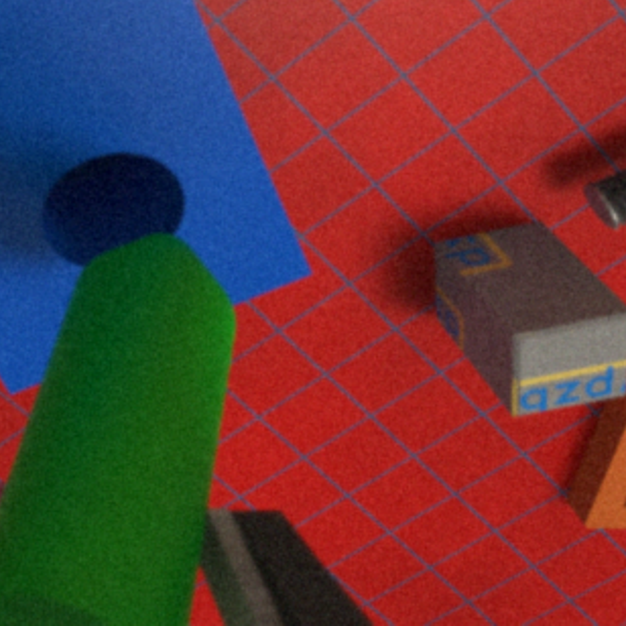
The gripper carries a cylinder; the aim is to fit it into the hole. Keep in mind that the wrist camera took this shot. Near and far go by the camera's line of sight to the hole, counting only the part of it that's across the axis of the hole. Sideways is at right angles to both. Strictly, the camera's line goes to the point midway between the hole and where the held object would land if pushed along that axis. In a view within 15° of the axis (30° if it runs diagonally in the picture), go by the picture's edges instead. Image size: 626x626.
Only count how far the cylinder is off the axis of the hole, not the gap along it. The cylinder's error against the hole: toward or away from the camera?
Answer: Away
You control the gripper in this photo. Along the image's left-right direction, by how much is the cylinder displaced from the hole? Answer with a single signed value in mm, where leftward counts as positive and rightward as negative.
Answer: -3.8 mm
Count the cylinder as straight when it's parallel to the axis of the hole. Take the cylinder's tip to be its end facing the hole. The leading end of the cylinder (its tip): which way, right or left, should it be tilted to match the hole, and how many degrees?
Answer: Left, 23°
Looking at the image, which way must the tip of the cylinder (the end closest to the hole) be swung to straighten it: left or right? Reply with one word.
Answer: left
